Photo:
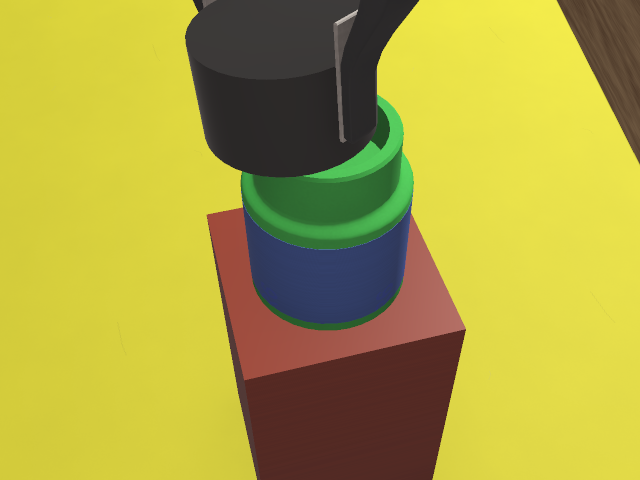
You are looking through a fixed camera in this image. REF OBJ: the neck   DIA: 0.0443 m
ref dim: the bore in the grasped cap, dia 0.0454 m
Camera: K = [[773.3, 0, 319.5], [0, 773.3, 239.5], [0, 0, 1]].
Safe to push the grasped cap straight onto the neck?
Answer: Not yet. Tilt the grasped cap's tail end 3 deg right and 4 deg towards the camera, pivoting on its lower end. Shift the grasped cap 10.2 mm right. Then push it straight on.
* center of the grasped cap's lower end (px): [290, 122]
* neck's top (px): [326, 127]
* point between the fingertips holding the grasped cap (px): [287, 98]
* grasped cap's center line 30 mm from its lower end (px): [280, 27]
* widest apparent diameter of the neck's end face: 148 px
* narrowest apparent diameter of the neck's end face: 96 px
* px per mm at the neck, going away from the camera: 2.3
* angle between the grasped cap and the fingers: 0 deg
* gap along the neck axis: 2.3 mm
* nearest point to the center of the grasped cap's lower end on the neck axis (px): [326, 120]
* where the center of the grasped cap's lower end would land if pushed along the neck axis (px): [291, 128]
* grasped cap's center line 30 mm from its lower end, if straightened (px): [286, 31]
